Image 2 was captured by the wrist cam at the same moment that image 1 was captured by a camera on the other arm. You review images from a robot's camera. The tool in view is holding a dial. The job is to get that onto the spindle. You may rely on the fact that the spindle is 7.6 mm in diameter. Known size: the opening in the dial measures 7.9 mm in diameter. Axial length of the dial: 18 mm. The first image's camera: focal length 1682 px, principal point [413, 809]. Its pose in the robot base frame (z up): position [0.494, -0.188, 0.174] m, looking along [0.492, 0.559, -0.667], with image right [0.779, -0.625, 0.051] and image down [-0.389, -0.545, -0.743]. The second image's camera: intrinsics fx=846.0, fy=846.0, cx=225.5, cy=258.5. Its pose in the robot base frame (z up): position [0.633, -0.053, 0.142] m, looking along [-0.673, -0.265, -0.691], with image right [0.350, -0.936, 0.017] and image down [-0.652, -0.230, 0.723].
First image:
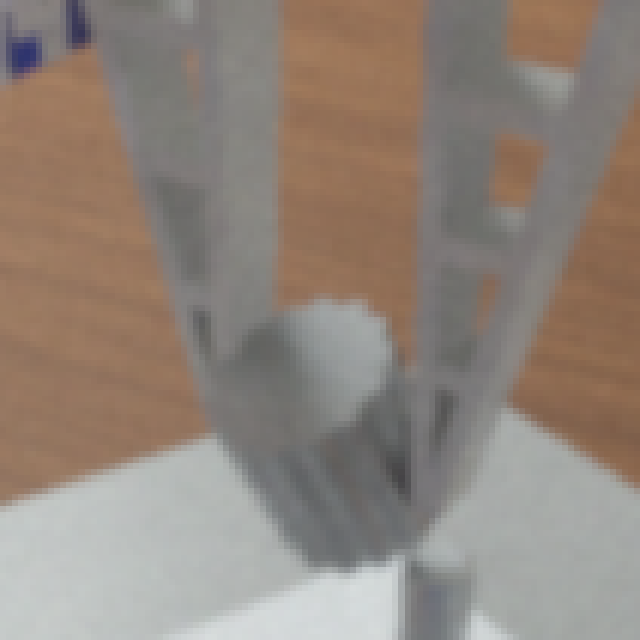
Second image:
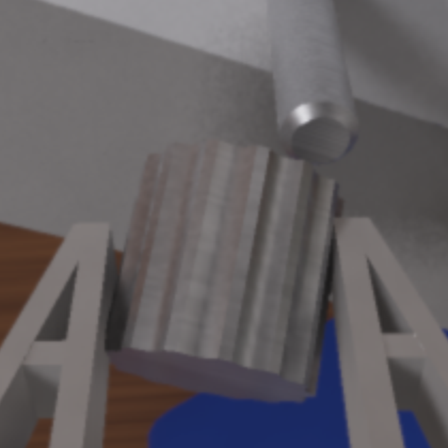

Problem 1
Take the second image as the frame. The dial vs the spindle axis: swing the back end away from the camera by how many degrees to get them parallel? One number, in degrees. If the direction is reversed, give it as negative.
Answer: -25
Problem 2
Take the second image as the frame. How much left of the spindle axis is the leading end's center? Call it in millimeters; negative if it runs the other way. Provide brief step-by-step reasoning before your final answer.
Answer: Leading end at [242, 187], spindle at [320, 141]
Gap along the axis ≈ 4.5 mm
Pushed straight on, it lands at [240, 156]
Its miss has a component of 80.6 px left
Scale that way ≈ 10.55 px/mm
Offset = 80.6 / 10.55 = 7.6 mm
Final answer: 7.6
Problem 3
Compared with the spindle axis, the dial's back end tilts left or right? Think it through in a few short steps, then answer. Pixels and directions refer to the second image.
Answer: Leading end at [242, 187]
10 mm back along its center line: [222, 290]
If it were straight, that would be at [245, 266]
The difference has a component of 28.3 px left
At about 11.58 px/mm, that's 28.3 / 11.58 = 2.4 mm
Its back end leans asin(2.4 / 10) = 14° that way, so its leading end points right
Final answer: left
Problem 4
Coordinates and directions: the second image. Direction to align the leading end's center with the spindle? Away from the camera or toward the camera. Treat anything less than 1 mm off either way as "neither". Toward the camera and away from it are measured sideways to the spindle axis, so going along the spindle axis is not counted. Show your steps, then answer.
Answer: The second image: leading end at [242, 187], spindle at [320, 141]
The first image: leading end at [368, 499], spindle at [438, 554]
Let g be the gap along the axis, d the offset away from the second image's camera, and s the offset to the right in the second image
s ≈ -7.6 mm
In the second image it looks 3.0 mm out along the axis: 0.63 g + 0.78 d + 0.06 s = 3.0
In the first image it looks 4.9 mm out along the axis: 0.84 g - 0.51 d - 0.19 s = 4.9
Solving: g = 4.6 mm, d = 0.7 mm
Final answer: neither
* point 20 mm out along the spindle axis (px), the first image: [451, 371]
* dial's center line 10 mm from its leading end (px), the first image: [330, 432]
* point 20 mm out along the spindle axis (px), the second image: [344, 301]
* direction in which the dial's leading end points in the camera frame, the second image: [0.18, -0.94, 0.30]
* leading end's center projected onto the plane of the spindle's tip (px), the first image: [366, 538]
